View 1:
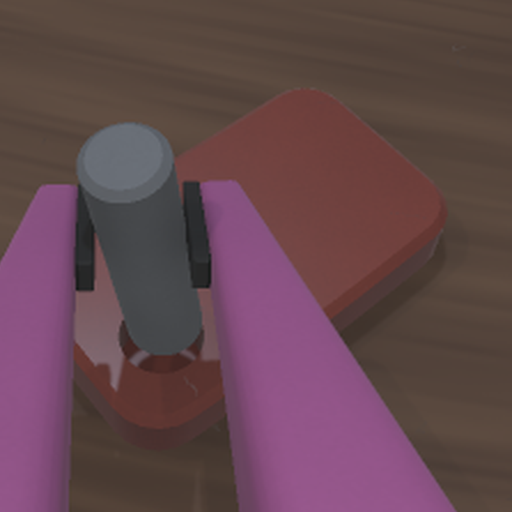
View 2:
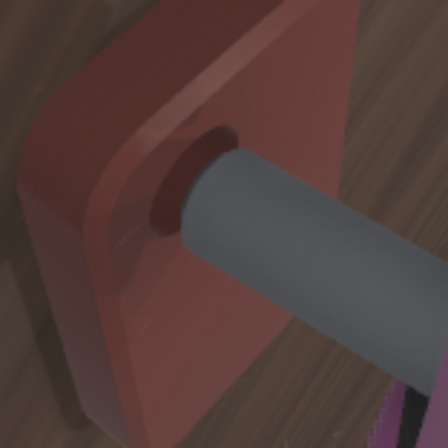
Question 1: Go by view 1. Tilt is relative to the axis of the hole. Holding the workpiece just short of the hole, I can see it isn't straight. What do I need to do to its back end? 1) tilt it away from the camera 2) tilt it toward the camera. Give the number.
1

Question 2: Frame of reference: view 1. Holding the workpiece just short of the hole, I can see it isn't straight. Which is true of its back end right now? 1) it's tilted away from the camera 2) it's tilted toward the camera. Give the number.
2

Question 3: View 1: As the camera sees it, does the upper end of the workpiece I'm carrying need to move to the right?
Yes

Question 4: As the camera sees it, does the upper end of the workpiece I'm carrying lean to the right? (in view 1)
No

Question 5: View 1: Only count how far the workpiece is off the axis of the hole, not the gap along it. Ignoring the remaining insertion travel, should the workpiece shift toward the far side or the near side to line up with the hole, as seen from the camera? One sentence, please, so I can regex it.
It should shift toward the near side.
